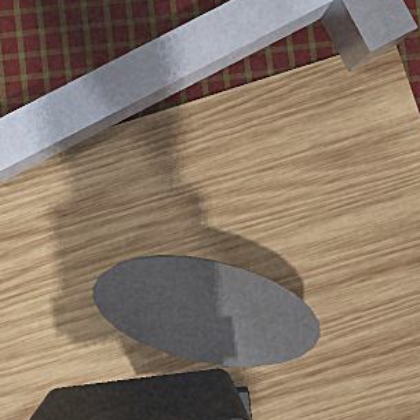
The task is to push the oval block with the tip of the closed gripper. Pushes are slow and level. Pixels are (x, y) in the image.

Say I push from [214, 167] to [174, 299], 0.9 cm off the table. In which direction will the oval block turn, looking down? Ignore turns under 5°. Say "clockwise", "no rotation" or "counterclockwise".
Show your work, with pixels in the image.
In the image, it goes mostly down.
The center of mass is at [204, 307].
The push's line passes left of the center of mass.
Pushing down, left of the center of mass, turns it counterclockwise.
Answer: counterclockwise
